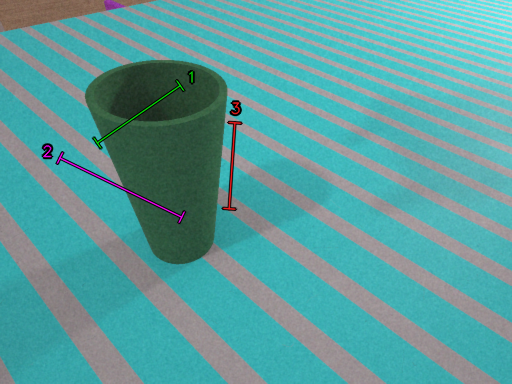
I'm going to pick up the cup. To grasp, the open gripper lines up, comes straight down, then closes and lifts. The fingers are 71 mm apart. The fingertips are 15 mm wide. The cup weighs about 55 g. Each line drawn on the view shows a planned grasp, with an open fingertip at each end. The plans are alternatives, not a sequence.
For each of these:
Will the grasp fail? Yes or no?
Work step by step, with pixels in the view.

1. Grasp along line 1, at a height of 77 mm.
Open fingertips: (97, 142) and (180, 85)
Way in: a finger hits the cup at (91, 92).
Answer: Yes

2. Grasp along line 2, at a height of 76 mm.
Open fingertips: (59, 158) and (181, 217)
Way in: clear.
The fingers overlap it by 31 mm from their tips.
They meet a corner or a slope.
That's too steep for friction to hold.
Answer: Yes
